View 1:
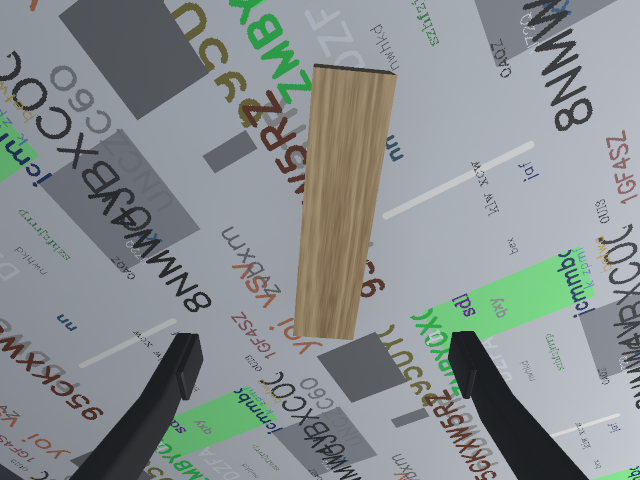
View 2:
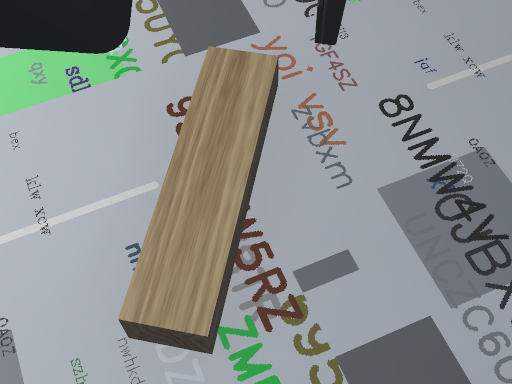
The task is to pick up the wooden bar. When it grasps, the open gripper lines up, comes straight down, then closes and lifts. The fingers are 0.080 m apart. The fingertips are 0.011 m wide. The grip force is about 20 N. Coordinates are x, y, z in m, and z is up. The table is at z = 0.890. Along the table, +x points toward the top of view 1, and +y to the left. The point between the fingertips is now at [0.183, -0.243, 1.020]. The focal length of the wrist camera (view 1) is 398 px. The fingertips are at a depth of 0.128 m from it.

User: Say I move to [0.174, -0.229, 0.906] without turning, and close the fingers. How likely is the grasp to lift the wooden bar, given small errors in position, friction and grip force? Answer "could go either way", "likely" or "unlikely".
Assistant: could go either way
